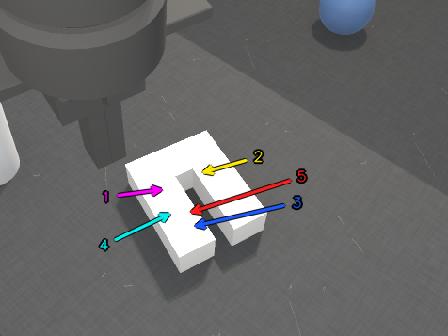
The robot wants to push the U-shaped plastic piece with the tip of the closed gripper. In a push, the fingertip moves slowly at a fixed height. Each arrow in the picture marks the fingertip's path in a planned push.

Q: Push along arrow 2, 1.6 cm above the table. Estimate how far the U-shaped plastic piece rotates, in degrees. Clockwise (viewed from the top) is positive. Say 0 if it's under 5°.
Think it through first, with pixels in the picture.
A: The push goes from (245, 160) to (204, 172).
In the picture, it goes mostly left.
The center of mass is at (192, 194).
The push's line passes above the center of mass.
Pushing left, above the center of mass, turns it counterclockwise.
Answer: -10
